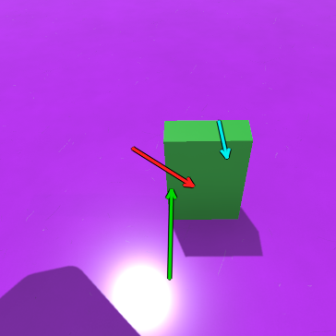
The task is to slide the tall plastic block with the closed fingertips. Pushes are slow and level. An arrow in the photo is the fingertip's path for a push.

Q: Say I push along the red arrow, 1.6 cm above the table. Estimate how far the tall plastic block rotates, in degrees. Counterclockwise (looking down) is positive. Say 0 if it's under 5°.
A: 18
